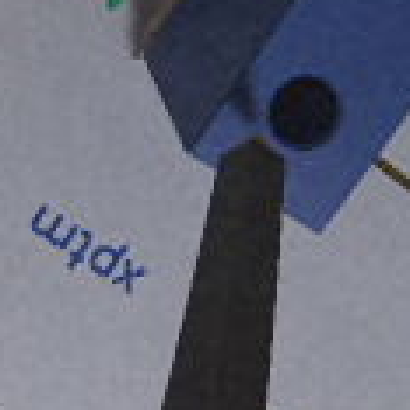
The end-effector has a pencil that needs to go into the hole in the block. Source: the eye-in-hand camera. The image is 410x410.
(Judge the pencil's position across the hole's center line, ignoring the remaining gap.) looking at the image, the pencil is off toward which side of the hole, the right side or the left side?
the left side
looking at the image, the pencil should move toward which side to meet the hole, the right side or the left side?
the right side
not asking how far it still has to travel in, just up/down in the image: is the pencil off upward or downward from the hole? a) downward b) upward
a
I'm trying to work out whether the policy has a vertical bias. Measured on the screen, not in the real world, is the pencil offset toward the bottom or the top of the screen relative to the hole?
Bottom
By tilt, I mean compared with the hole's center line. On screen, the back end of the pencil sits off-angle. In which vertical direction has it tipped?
Down
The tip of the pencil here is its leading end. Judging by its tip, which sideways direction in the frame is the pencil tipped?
Right
